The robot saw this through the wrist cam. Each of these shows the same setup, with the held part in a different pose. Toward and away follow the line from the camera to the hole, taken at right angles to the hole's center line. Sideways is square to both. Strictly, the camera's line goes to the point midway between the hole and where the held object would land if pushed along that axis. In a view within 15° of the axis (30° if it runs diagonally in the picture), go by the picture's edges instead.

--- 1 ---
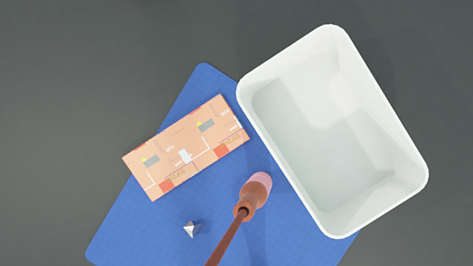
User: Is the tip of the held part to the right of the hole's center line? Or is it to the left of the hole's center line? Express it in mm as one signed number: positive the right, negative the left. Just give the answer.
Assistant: 0.0

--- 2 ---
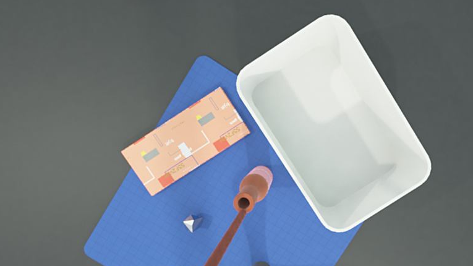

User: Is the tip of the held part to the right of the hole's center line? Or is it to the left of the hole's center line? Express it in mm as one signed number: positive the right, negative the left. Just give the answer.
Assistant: -0.8

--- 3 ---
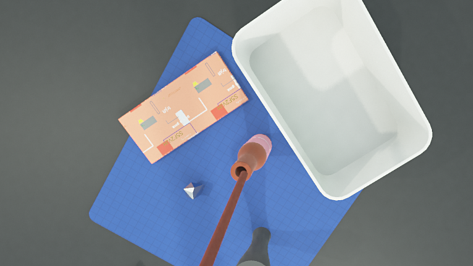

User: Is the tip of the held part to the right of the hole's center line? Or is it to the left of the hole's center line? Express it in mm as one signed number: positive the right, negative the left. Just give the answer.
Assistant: 3.4

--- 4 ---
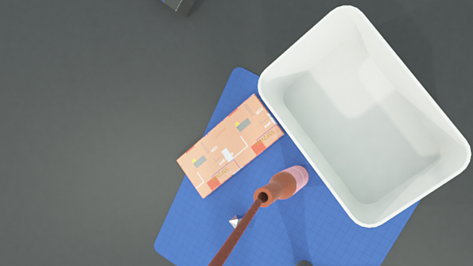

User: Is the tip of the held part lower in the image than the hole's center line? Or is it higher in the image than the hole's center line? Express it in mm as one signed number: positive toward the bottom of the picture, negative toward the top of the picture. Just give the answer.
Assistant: 1.4

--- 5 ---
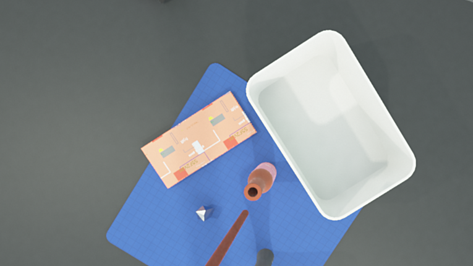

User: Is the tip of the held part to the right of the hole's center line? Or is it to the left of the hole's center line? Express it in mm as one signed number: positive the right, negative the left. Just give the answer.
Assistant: -0.4

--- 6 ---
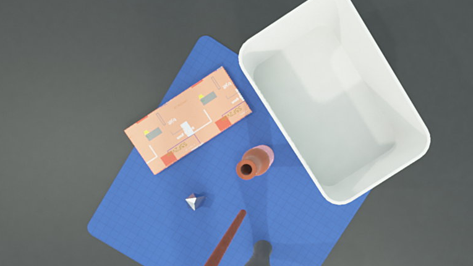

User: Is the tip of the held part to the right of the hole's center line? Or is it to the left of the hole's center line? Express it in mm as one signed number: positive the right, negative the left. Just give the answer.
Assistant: -2.1

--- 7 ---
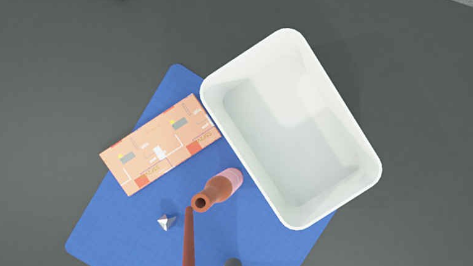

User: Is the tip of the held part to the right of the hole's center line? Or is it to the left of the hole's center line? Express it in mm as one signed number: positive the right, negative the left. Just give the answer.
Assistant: 0.2
